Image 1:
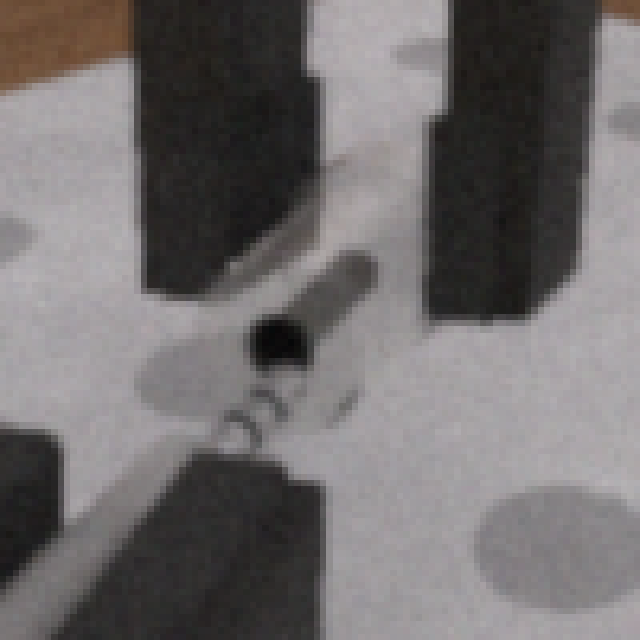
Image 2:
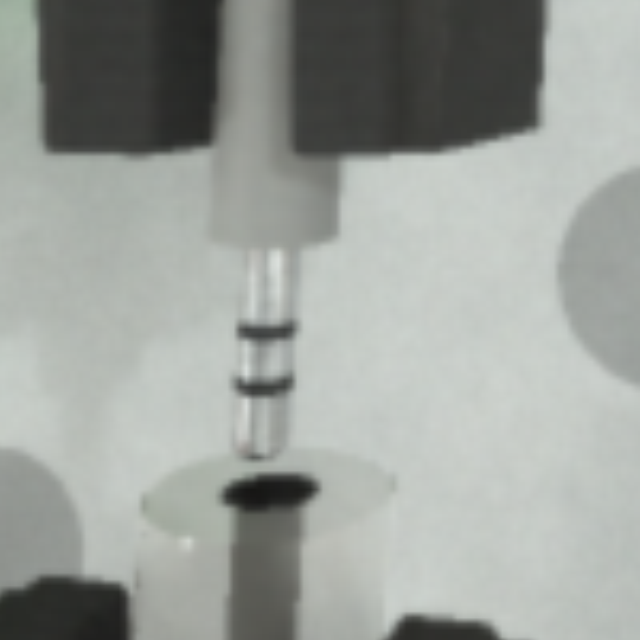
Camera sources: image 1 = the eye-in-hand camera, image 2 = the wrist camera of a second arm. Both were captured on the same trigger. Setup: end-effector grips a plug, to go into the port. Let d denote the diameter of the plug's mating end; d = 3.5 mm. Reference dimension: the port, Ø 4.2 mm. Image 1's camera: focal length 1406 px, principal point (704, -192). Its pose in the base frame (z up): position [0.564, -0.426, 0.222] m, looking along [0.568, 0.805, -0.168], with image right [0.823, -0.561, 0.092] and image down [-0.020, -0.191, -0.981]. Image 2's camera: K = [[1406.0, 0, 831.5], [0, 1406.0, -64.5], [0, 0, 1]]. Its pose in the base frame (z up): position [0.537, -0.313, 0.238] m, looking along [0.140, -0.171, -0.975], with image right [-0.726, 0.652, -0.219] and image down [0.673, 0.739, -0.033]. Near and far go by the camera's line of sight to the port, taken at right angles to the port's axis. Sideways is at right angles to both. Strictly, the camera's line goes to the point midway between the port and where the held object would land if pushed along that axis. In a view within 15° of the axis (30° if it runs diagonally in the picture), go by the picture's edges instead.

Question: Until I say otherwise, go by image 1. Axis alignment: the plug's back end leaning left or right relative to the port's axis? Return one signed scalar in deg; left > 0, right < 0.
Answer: 0

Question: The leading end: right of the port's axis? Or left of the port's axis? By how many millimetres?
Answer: 2.4 mm right

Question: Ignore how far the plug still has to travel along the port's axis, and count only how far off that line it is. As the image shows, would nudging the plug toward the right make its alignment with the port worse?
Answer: Yes
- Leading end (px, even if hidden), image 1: (290, 381)
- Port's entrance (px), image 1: (279, 348)
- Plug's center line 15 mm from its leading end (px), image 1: (182, 495)
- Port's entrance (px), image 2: (271, 491)
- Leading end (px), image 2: (259, 452)
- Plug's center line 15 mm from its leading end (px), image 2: (274, 220)
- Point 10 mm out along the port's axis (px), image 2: (281, 333)
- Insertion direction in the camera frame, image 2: [-0.07, 1.00, 0.00]
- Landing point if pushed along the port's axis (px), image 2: (258, 478)
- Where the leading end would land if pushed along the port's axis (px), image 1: (300, 370)

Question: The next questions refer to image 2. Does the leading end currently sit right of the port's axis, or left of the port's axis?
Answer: Left

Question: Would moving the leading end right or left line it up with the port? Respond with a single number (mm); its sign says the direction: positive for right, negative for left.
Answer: 0.8
